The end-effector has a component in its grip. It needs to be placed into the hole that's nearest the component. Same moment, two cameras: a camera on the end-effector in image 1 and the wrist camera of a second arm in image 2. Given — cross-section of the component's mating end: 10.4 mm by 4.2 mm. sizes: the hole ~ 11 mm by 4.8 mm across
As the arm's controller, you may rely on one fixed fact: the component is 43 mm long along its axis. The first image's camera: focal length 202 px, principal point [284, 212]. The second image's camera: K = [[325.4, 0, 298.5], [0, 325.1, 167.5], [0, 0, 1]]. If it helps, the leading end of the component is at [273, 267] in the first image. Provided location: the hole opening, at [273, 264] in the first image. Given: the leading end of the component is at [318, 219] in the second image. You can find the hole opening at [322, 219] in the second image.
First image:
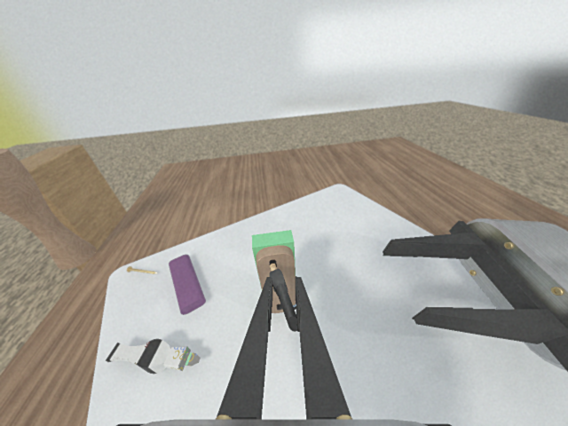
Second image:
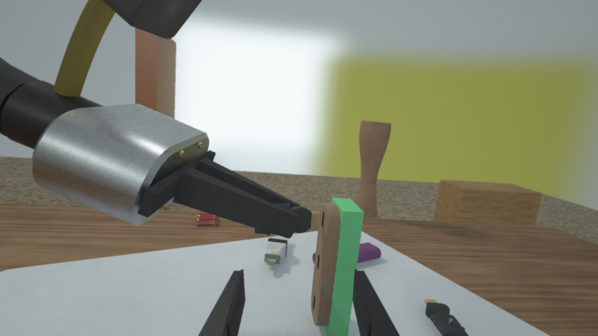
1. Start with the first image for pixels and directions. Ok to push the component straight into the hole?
Not yet. Swing the component's back end 11° to the left, pivoting on its tip. Roll it 8° clockwise, as seen from its back end. Then push it straight in.

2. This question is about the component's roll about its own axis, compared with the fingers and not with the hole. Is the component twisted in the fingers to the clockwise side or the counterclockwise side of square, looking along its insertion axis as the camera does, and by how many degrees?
the counterclockwise side, 12 degrees

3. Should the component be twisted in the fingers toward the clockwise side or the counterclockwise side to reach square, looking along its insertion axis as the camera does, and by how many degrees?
the clockwise side, 12 degrees
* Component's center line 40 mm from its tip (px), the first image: [291, 318]
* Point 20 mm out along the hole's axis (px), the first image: [275, 287]
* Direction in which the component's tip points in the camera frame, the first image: [-0.31, -0.54, 0.78]
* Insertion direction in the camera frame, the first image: [-0.13, -0.60, 0.79]
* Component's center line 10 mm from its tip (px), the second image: [304, 219]
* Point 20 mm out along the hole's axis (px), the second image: [294, 218]
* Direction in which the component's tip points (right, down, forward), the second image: [0.95, 0.06, 0.31]
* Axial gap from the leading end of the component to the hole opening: 3.3 mm
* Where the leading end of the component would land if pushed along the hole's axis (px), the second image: [322, 219]
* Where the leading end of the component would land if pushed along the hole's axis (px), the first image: [273, 264]

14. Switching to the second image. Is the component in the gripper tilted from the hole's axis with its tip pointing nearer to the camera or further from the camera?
Further

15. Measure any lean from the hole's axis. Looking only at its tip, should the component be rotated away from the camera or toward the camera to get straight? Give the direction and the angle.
Toward the camera, 11°
